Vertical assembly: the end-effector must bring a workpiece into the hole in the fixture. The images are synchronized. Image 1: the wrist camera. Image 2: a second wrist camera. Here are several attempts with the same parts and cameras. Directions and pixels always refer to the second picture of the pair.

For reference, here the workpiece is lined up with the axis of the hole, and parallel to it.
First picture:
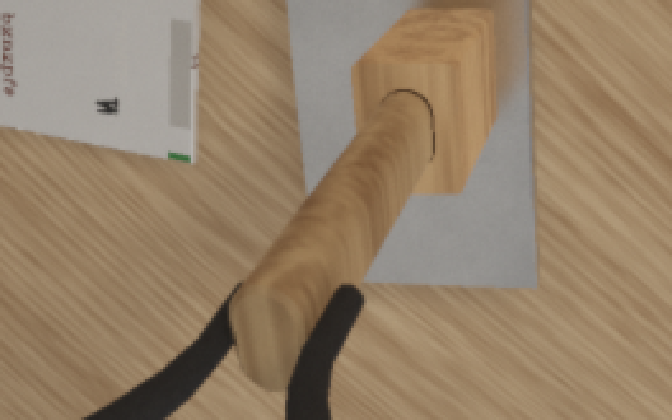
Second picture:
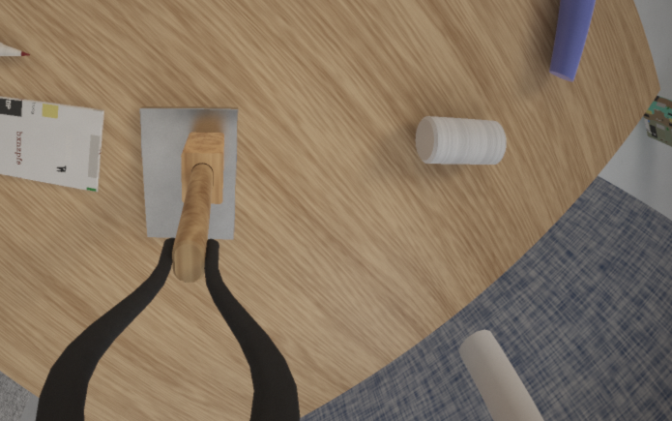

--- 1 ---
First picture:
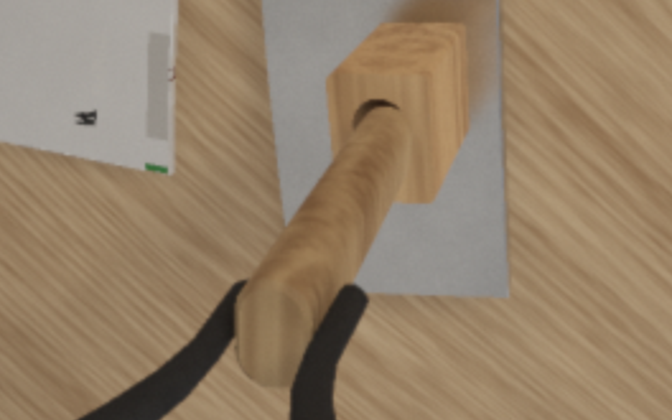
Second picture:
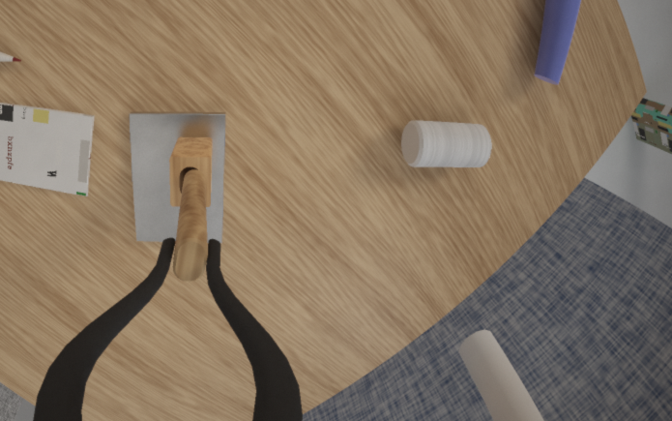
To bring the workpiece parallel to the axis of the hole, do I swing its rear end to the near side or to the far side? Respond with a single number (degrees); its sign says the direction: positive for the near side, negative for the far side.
-2
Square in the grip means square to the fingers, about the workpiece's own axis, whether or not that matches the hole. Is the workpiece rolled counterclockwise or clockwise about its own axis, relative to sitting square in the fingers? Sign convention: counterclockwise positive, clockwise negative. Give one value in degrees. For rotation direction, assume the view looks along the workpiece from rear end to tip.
-10
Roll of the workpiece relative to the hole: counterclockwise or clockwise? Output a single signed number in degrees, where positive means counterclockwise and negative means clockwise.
-10
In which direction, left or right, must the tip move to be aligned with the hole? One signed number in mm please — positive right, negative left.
-2
